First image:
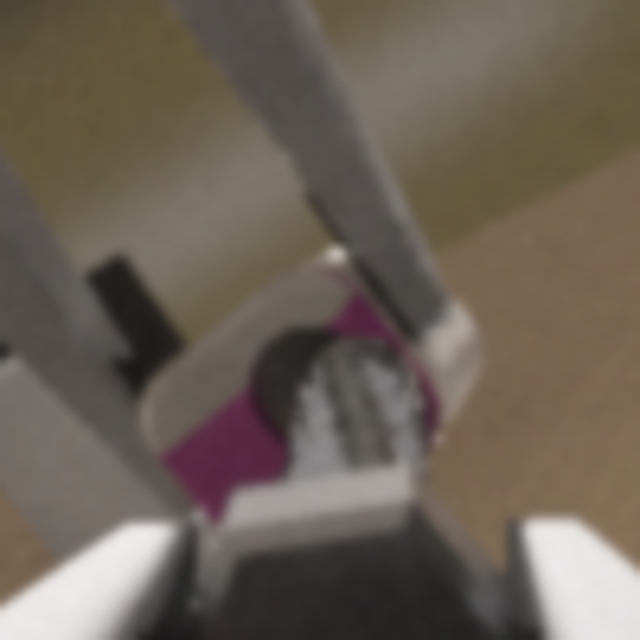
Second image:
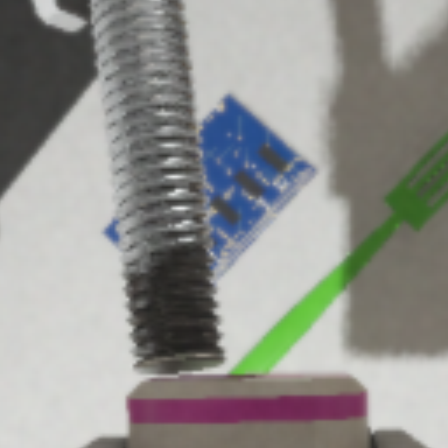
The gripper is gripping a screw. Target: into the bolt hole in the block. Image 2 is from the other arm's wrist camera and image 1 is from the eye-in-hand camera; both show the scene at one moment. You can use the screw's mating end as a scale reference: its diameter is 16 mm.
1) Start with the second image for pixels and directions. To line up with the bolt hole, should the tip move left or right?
Right
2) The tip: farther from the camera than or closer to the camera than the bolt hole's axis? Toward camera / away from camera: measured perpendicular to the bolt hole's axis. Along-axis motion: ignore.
Farther
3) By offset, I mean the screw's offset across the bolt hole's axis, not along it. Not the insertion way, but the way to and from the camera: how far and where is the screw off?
5.0 mm too far from the camera
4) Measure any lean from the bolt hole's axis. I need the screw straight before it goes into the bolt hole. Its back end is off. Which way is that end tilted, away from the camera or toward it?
Away from the camera.
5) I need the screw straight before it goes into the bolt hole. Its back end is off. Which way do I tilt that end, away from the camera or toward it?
Toward the camera.
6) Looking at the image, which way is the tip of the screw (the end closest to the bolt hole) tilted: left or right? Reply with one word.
right
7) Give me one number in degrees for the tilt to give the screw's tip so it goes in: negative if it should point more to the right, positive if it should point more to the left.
+5°
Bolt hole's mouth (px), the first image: (312, 390)
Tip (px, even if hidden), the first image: (361, 394)
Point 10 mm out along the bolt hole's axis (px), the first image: (295, 404)
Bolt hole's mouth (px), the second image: (211, 377)
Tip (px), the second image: (180, 367)
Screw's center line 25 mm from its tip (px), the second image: (162, 218)
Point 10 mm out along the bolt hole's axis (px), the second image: (209, 314)
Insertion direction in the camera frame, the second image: [0.02, 0.99, 0.10]
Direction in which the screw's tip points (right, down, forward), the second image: [0.12, 0.99, -0.05]
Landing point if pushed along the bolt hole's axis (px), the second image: (181, 377)
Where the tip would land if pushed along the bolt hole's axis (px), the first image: (363, 392)
